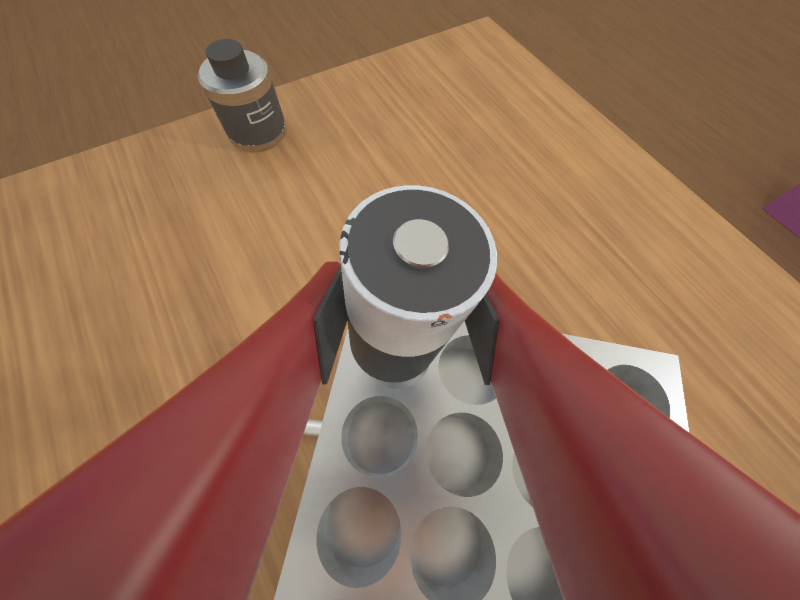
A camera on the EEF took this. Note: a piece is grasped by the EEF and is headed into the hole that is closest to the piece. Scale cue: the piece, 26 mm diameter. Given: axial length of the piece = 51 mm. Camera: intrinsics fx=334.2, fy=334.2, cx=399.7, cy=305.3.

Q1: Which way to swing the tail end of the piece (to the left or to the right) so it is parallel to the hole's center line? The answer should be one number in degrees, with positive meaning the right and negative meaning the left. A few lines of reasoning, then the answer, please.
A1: Leading end at (393, 339)
50 mm back along its center line: (420, 245)
If it were straight, that would be at (396, 245)
The difference has a component of 24.4 px to the right
At about 6.16 px/mm, that's 24.4 / 6.16 = 4.0 mm
Its tail end leans asin(4.0 / 50) = 5° that way, so its leading end points to the left
Answer: -5

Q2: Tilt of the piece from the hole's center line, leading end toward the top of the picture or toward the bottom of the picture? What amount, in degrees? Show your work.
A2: Leading end at (393, 339)
50 mm back along its center line: (420, 245)
If it were straight, that would be at (396, 245)
The difference has a component of 0.4 px toward the top of the picture
At about 5.23 px/mm, that's 0.4 / 5.23 = 0.1 mm
Its tail end leans asin(0.1 / 50) = 0° that way
Answer: 0°

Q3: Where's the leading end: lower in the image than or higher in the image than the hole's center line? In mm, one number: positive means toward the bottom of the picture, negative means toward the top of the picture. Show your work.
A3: Leading end at (393, 339), hole at (396, 353)
Gap along the axis ≈ 35.6 mm
Pushed straight in, it lands at (392, 366)
Its miss has a component of 13.1 px toward the bottom of the picture
Scale that way ≈ 2.45 px/mm
Offset = 13.1 / 2.45 = 5.3 mm
Answer: 5.3

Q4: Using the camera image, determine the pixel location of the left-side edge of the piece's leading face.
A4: (349, 337)

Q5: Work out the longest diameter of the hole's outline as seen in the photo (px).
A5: 69

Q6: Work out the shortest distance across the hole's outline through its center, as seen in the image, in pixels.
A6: 67

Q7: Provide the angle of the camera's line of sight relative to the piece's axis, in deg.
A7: 18
